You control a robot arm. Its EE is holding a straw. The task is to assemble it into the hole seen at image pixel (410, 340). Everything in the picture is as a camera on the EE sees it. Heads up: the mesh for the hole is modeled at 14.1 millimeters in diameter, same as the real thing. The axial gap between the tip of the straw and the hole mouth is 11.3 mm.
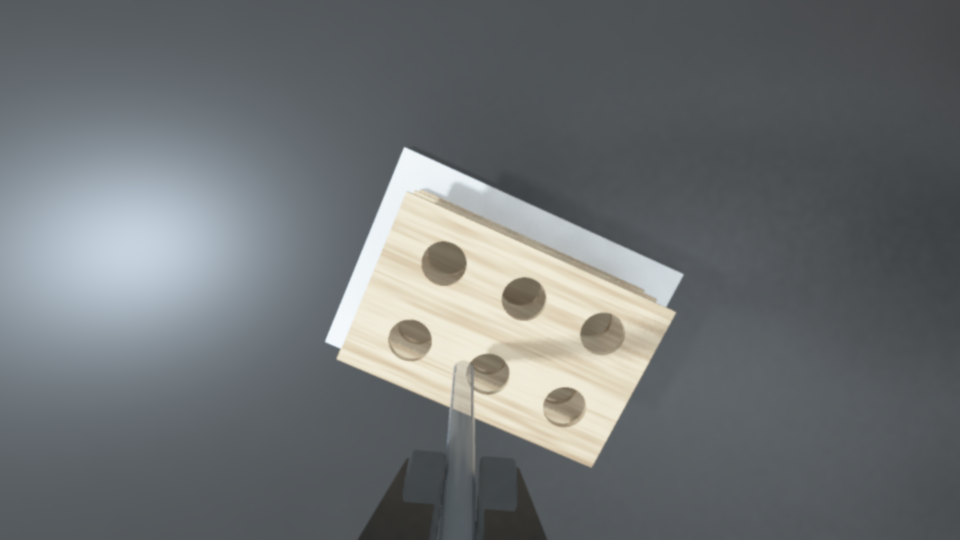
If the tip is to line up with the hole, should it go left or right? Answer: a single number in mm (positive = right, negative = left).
-18

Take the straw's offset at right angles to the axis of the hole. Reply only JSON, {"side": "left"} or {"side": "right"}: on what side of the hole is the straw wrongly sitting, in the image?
{"side": "right"}

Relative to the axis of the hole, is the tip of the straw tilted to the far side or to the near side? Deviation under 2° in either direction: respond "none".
Near side

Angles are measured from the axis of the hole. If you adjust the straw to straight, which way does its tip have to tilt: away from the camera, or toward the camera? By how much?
Away from the camera, 3 degrees

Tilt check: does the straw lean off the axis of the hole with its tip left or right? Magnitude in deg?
3° left

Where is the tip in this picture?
[463, 370]

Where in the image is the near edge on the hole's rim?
[415, 320]

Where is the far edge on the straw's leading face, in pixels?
[460, 379]

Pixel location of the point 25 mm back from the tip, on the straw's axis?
[461, 414]

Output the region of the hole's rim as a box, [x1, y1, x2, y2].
[388, 319, 432, 361]

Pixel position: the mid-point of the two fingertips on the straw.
[462, 468]

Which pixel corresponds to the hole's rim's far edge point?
[404, 360]

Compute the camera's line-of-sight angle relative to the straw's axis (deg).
26

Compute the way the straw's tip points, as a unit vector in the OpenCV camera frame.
[-0.01, -0.24, 0.97]

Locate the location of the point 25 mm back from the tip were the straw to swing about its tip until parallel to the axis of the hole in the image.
[458, 409]

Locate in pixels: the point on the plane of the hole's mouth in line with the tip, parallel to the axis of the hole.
[465, 356]
